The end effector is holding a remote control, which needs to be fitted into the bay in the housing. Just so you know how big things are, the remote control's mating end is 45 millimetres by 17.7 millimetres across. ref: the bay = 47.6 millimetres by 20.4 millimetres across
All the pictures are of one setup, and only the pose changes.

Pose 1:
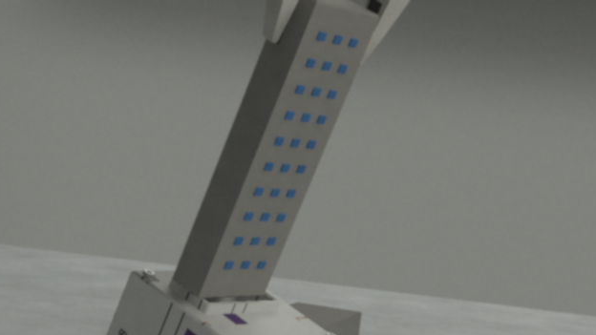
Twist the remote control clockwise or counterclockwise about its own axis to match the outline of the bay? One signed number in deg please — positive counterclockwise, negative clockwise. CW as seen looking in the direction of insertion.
1
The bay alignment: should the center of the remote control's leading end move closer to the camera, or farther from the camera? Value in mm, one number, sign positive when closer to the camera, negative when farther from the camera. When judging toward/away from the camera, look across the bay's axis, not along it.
-5
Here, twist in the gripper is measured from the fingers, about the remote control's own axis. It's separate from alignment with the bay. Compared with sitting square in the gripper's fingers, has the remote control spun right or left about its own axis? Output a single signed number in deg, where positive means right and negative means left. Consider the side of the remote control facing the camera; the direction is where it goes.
8
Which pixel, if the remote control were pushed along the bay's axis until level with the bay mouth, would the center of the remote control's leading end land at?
(217, 289)
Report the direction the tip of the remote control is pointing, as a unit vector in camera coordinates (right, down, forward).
[-0.36, 0.89, 0.29]

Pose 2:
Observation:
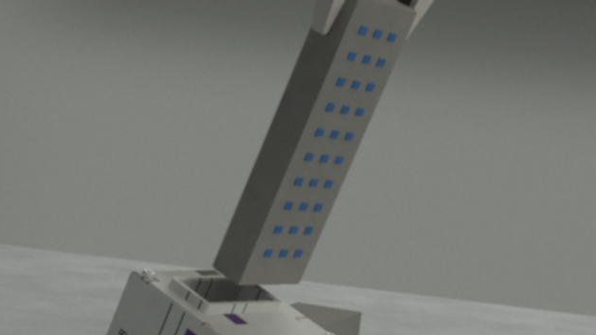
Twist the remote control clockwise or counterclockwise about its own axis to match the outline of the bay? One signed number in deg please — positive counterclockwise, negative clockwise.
0
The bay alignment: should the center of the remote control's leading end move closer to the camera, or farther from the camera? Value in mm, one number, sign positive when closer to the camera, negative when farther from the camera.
12
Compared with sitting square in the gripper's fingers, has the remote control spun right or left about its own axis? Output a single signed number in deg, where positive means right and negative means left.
0
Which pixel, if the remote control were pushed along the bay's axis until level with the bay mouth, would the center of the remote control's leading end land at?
(250, 289)
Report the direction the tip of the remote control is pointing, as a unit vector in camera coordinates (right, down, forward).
[-0.37, 0.88, 0.29]

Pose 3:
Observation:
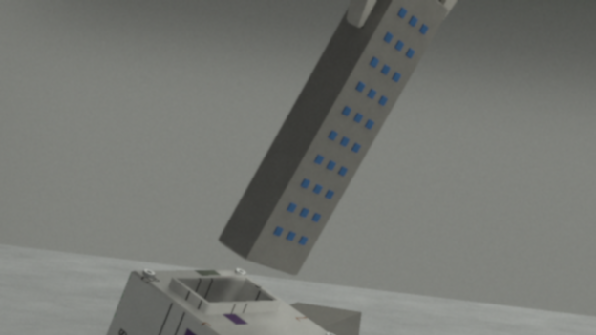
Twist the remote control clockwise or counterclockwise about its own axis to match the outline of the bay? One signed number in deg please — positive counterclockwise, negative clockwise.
-2
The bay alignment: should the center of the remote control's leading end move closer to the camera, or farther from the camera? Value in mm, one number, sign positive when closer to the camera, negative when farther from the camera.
-5
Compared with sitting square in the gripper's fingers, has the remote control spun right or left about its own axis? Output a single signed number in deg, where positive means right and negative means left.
0
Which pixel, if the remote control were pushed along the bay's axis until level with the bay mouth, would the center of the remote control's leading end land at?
(240, 298)
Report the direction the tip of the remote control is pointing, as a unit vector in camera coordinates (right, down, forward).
[-0.49, 0.86, 0.12]

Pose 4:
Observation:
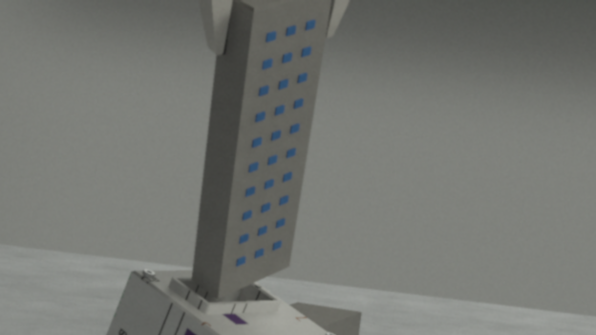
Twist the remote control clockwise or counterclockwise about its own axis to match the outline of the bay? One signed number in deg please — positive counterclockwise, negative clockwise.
0
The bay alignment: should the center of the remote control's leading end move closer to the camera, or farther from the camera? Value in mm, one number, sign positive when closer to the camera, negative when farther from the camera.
1
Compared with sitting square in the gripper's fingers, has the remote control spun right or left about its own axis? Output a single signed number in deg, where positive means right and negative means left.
12
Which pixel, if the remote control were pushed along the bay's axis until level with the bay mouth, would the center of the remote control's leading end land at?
(234, 291)
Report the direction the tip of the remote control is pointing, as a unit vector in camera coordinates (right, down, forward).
[-0.11, 0.83, 0.54]

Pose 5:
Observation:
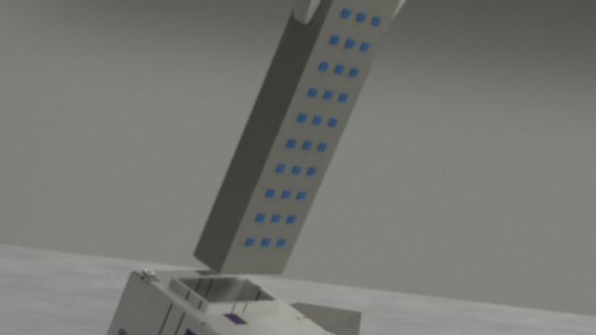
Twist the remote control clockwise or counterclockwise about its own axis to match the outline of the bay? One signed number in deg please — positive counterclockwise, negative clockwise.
0
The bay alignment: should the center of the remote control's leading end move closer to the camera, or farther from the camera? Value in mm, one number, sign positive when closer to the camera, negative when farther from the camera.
0
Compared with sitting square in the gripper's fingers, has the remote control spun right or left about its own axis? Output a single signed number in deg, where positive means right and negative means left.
0
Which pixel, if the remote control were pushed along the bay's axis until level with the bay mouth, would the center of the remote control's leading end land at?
(228, 289)
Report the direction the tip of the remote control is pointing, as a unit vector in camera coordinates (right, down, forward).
[-0.37, 0.88, 0.29]

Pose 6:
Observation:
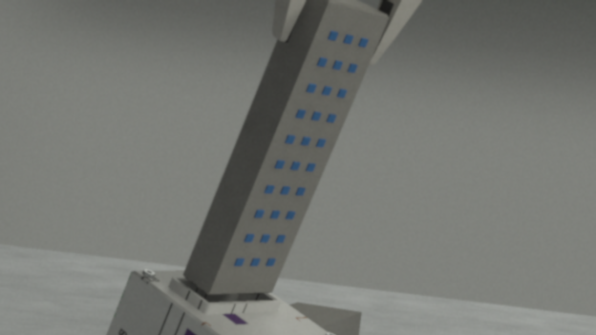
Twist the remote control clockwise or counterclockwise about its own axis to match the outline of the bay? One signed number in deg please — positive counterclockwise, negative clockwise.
0
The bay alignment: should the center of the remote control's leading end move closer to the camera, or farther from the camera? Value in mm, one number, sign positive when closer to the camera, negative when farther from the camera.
1
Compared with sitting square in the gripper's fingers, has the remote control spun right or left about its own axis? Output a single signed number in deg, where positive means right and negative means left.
11
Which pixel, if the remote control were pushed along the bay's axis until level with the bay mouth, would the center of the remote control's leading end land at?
(226, 288)
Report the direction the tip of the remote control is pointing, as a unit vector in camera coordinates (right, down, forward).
[-0.37, 0.89, 0.28]

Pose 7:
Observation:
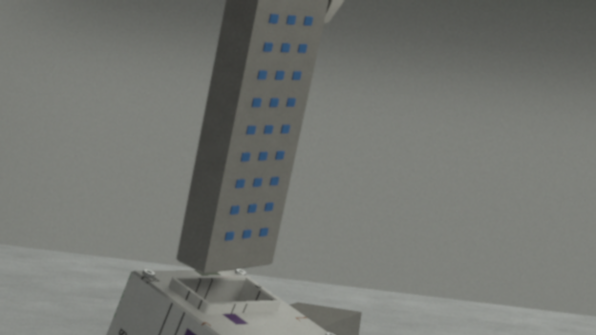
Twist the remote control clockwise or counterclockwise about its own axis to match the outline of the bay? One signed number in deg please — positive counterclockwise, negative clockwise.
1
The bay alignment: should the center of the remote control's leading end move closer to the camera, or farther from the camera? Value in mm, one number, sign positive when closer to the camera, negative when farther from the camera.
-7
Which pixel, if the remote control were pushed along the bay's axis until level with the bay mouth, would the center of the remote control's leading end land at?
(214, 288)
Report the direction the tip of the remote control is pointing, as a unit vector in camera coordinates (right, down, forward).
[-0.20, 0.94, 0.28]
